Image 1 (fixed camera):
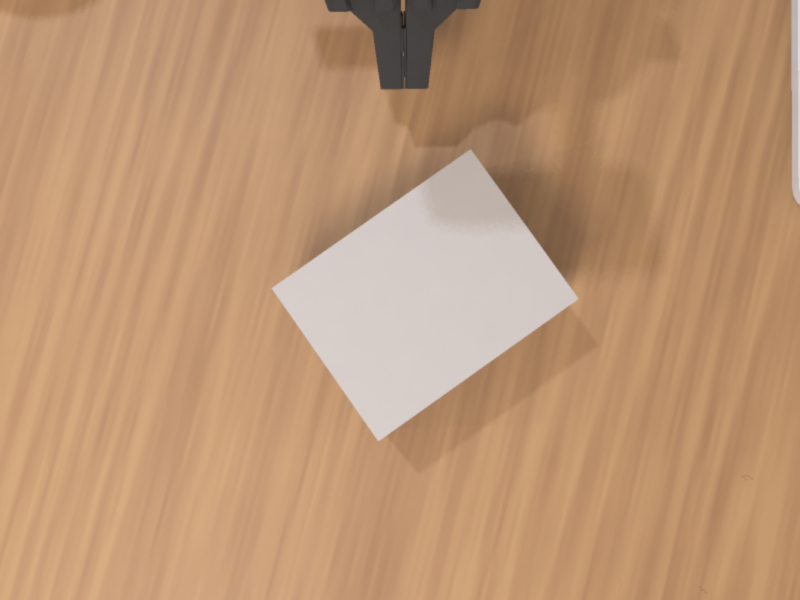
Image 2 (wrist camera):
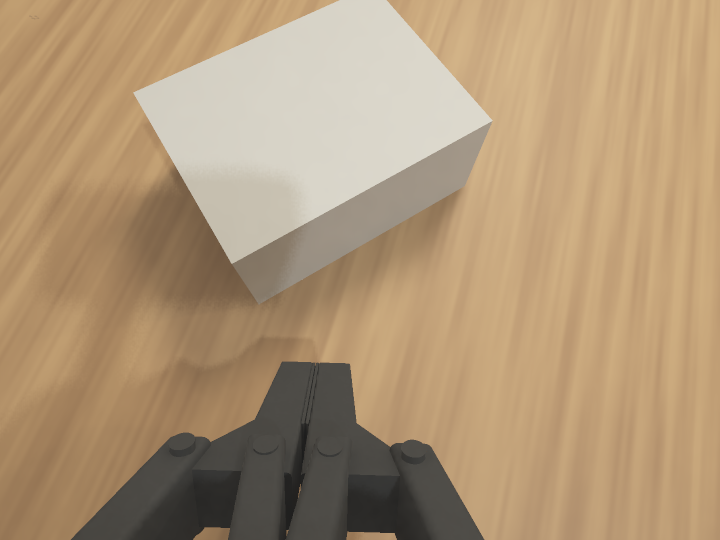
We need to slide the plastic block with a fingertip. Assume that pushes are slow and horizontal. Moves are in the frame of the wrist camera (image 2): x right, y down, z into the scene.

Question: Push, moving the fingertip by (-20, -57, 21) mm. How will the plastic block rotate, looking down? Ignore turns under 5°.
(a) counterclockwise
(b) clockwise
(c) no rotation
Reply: b

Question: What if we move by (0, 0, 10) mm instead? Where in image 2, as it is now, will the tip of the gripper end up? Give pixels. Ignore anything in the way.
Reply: (319, 377)

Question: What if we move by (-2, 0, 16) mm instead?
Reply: (313, 372)

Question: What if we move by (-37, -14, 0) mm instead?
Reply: (170, 330)

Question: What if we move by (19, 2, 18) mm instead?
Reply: (385, 378)

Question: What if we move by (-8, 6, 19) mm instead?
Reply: (295, 391)

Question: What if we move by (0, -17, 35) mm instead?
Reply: (325, 306)
